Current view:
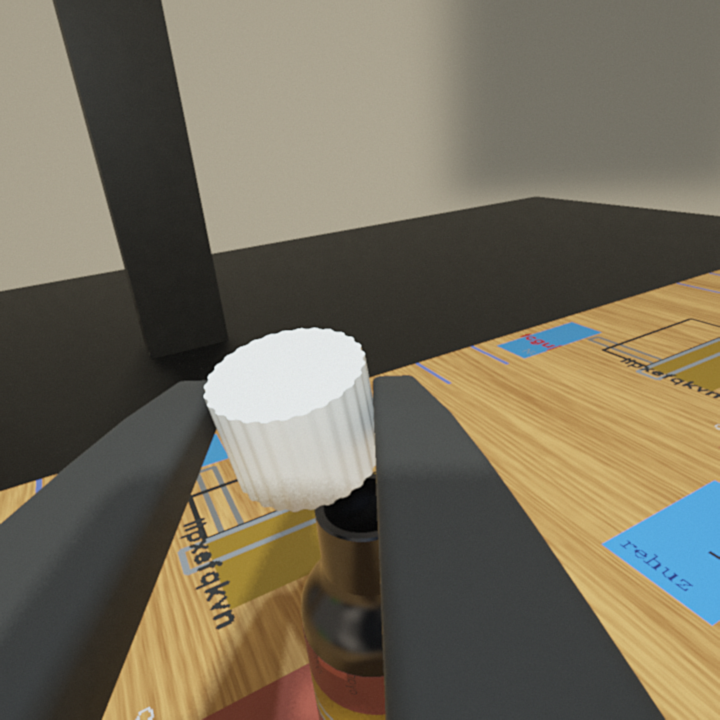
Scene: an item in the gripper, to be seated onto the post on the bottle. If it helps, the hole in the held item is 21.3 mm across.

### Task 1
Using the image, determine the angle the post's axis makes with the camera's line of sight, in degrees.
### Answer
51
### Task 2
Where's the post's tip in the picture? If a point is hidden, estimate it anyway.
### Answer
x=364, y=503
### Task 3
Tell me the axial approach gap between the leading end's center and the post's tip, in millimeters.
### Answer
14
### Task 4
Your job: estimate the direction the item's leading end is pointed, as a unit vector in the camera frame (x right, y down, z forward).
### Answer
[0.16, 0.83, 0.54]
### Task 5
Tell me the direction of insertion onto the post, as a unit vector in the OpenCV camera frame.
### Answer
[0.08, 0.91, 0.41]
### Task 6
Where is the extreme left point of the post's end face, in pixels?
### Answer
x=316, y=510
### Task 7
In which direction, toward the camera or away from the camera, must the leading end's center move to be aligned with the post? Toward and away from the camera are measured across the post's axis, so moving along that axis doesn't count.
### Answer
away
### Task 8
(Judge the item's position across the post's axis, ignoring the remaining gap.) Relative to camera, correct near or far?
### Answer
Far
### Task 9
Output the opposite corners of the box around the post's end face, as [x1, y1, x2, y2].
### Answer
[316, 474, 413, 538]
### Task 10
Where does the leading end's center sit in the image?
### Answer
x=309, y=454
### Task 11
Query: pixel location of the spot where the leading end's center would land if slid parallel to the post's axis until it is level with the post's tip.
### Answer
x=317, y=512
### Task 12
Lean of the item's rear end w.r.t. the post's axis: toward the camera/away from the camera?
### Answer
toward
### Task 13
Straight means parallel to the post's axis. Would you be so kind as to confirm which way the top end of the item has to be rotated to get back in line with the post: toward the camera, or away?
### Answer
Away
